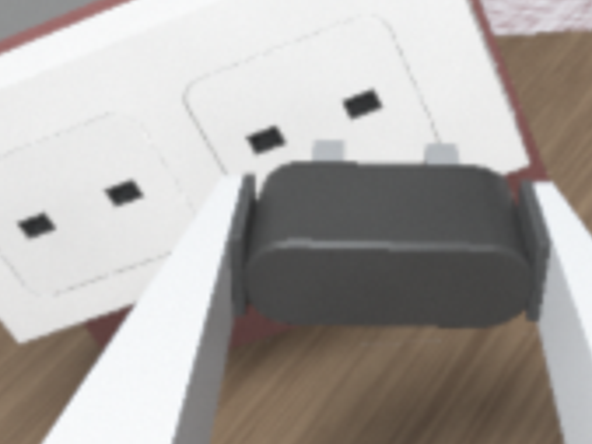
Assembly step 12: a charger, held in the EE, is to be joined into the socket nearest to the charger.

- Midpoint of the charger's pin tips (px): (384, 149)
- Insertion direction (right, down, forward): [-0.02, -0.46, 0.89]
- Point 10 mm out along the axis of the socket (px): (310, 146)
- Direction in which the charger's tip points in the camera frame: [-0.02, -0.46, 0.89]
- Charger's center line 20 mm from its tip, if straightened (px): (386, 205)
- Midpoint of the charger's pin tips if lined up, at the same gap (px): (310, 147)

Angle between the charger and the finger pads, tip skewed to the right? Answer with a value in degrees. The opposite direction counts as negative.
0

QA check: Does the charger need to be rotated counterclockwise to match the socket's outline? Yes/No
Yes
